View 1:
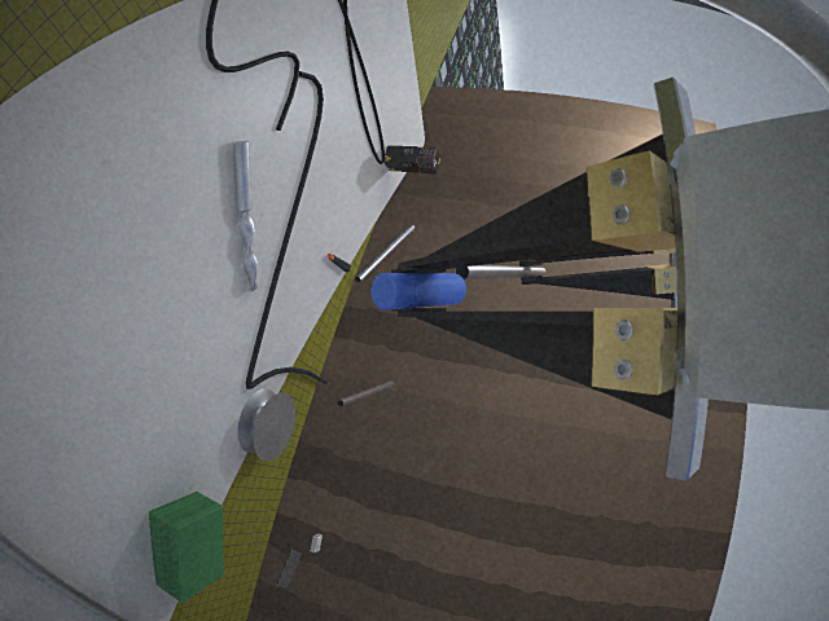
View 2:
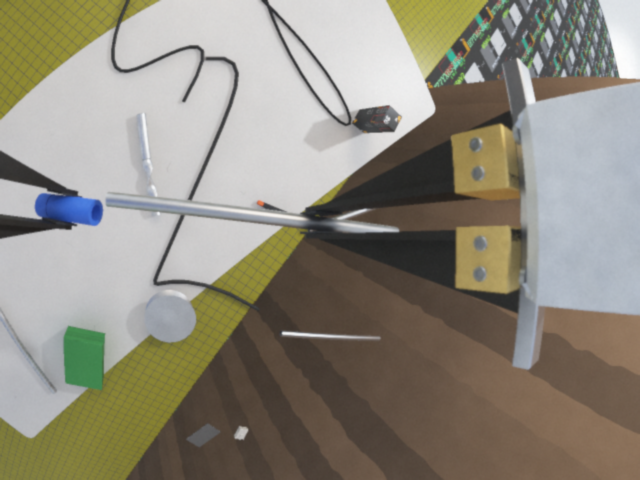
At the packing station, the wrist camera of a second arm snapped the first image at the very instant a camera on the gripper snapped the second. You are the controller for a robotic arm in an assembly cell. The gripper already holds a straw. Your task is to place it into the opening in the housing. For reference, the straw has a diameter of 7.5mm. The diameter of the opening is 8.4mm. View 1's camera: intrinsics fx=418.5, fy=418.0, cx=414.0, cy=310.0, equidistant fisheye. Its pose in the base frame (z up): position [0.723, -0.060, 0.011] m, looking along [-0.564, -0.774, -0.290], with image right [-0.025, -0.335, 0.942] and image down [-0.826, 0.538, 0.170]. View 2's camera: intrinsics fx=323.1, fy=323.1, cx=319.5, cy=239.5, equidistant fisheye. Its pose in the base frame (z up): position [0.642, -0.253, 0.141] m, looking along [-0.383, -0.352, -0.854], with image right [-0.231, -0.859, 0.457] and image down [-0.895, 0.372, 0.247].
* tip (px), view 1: [462, 272]
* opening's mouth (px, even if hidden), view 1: [453, 289]
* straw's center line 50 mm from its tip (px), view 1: [498, 271]
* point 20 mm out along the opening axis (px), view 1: [479, 288]
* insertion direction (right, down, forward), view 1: [-0.68, 0.06, -0.73]
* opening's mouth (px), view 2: [96, 212]
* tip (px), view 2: [108, 199]
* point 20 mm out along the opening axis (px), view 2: [128, 217]
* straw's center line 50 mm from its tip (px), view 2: [203, 209]
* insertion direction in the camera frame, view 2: [-0.99, -0.14, -0.08]
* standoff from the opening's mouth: 6 mm
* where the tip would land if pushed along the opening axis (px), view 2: [98, 197]
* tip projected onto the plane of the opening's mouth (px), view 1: [453, 271]
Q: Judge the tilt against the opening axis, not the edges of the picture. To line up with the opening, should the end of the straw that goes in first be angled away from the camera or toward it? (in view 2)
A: away
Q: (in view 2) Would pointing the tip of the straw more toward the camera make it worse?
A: Yes
